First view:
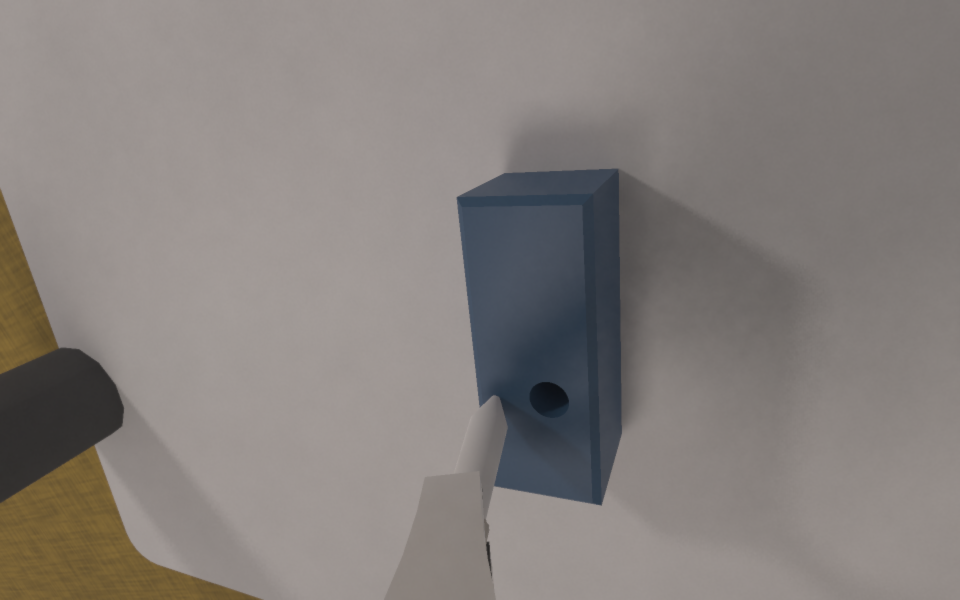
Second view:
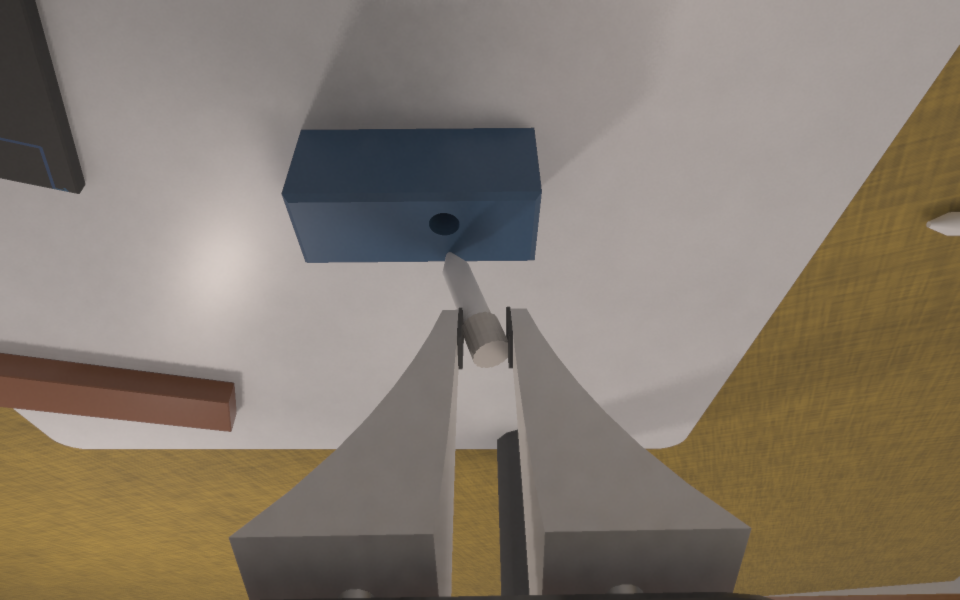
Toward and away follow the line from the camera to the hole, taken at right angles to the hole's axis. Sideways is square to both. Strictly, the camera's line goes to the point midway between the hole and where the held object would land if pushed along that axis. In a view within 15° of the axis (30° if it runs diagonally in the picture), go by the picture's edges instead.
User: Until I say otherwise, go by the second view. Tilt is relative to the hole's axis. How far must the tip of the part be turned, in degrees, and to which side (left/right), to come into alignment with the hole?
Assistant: 16 degrees, right

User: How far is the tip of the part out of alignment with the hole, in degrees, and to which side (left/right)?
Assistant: 16 degrees, left

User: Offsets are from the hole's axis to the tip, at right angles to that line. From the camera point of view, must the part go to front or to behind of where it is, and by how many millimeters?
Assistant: To front, 12.7 mm

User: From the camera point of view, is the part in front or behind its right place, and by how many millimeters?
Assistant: Behind, 12.7 mm

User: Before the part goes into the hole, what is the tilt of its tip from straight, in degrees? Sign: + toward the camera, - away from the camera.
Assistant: -8°

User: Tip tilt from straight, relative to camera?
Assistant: 8° away from the camera.

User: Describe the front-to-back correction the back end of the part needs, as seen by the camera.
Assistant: Leaning away from the camera

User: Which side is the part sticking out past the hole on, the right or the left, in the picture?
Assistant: right
